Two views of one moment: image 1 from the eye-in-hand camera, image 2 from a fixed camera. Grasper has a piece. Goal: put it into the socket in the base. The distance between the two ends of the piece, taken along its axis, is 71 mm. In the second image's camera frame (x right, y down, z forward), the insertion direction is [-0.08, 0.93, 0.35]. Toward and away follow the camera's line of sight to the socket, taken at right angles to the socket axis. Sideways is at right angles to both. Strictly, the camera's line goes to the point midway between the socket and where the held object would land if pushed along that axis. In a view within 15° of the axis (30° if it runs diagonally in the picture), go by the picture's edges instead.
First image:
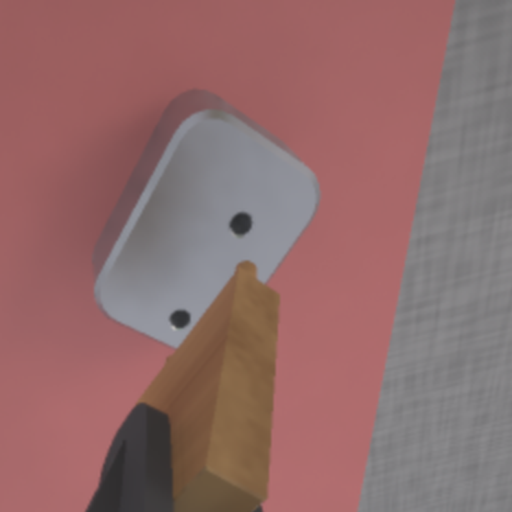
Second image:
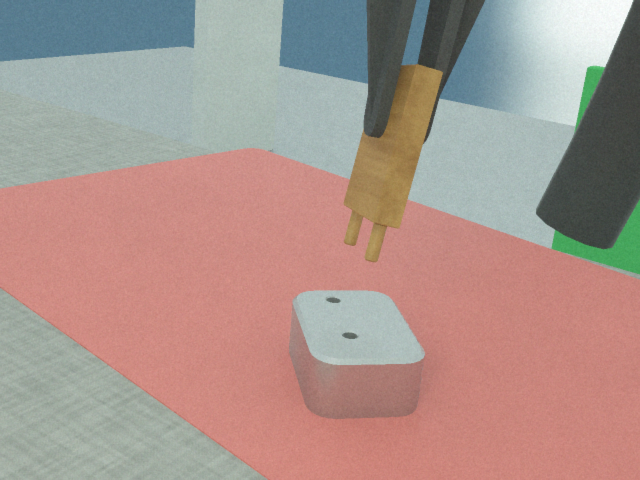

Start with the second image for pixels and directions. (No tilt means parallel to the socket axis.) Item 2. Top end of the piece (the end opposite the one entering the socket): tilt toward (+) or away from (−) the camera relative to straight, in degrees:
-13°

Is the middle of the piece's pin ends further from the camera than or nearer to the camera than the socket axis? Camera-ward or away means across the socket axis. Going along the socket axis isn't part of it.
further

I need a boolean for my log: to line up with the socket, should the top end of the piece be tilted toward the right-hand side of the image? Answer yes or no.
no

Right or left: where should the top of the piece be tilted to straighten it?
left

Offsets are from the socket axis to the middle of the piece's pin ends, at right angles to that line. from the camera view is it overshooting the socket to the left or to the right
to the right

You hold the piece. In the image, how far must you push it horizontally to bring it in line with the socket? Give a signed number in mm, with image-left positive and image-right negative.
+4 mm
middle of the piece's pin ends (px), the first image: (208, 319)
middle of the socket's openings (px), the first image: (209, 274)
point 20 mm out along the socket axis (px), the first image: (223, 310)
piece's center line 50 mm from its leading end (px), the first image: (177, 464)
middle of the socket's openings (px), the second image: (341, 316)
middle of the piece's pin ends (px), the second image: (359, 252)
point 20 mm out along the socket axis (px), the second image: (346, 269)
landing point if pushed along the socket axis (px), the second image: (352, 314)
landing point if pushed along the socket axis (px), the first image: (192, 271)

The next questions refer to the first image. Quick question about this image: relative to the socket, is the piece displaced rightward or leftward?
It's displaced leftward.

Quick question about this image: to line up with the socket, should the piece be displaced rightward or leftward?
It should be displaced rightward.
